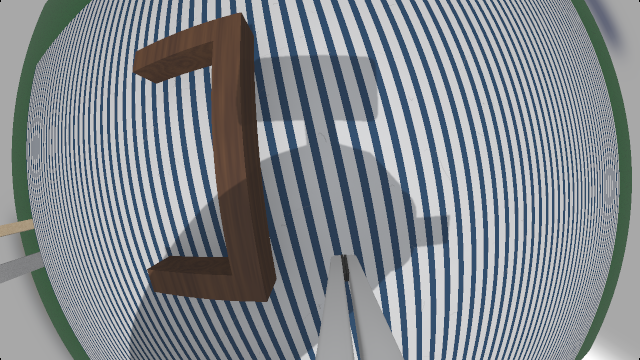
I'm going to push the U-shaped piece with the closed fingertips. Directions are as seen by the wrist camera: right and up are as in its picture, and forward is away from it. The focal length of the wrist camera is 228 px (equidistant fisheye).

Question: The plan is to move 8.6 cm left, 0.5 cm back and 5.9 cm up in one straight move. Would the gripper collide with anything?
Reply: Yes
